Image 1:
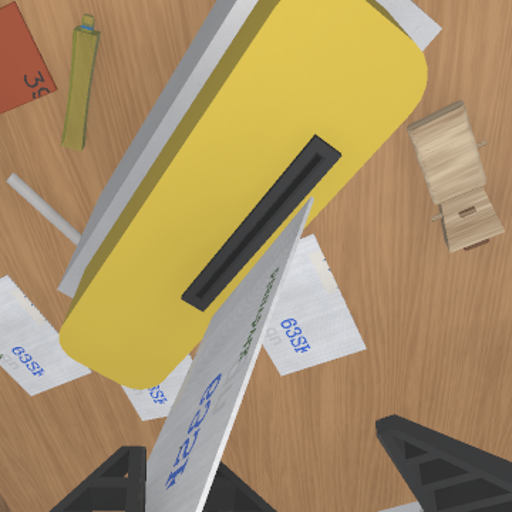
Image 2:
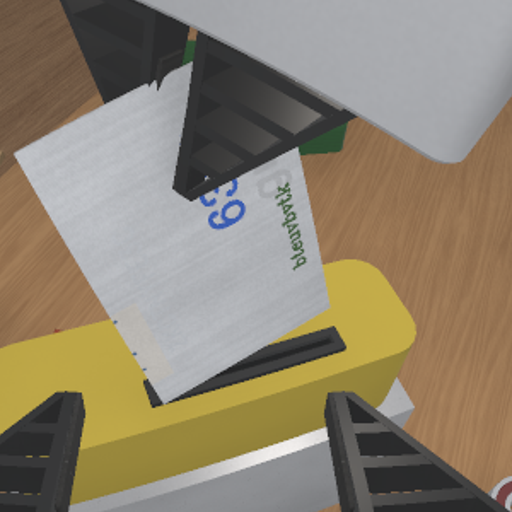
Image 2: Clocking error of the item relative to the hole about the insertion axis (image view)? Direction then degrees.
CCW 7 deg
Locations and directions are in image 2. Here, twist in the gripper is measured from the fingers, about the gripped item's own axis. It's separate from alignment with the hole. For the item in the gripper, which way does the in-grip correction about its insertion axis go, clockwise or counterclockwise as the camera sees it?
counterclockwise
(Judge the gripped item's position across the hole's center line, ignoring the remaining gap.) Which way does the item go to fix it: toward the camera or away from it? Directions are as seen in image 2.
Away from the camera, 4 mm.
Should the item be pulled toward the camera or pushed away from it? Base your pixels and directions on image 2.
pushed
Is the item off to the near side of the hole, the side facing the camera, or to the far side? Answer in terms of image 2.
near
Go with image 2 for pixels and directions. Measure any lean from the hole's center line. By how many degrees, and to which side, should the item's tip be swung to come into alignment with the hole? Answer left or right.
17 degrees, left
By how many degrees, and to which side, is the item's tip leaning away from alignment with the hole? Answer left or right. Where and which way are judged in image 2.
17 degrees, right
